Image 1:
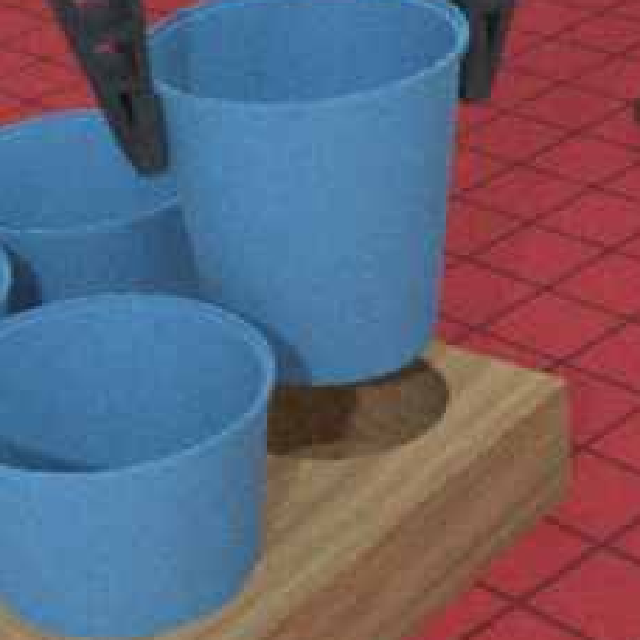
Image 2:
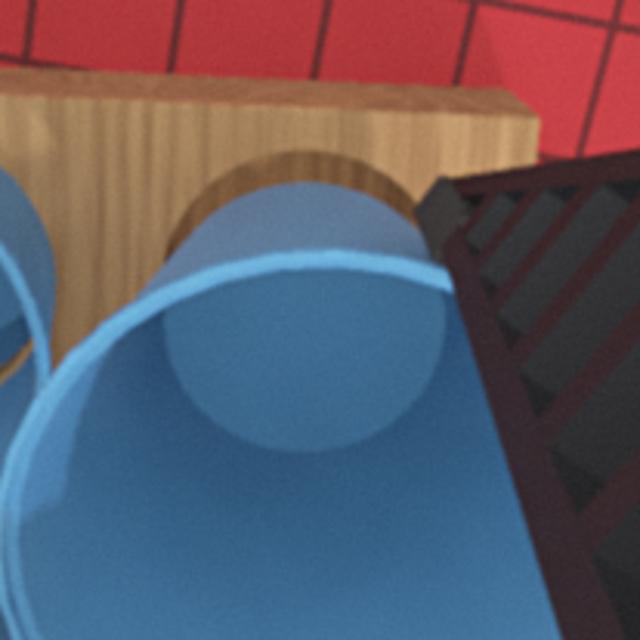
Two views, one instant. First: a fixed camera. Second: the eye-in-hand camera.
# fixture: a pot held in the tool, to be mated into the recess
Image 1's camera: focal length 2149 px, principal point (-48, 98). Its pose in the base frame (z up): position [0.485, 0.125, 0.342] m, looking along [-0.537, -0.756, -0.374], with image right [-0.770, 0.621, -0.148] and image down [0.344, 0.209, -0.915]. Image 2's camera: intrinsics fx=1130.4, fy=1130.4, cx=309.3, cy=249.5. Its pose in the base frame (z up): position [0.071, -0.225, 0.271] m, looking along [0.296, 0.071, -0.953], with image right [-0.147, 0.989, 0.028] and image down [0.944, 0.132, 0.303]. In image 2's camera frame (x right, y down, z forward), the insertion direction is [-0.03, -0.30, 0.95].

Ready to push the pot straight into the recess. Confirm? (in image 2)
Yes. It's lined up and straight, so slide it straight in.
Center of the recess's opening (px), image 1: (332, 397)
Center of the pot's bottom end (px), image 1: (326, 329)
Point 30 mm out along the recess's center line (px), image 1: (323, 292)
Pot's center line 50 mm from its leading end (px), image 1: (309, 147)
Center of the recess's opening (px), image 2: (304, 289)
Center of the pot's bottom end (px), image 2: (305, 323)
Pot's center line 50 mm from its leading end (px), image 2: (313, 450)
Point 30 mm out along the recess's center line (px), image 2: (308, 346)
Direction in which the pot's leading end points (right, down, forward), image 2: [-0.03, -0.30, 0.95]
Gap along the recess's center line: 19.4 mm
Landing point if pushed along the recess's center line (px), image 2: (302, 288)
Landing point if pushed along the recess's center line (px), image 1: (332, 397)
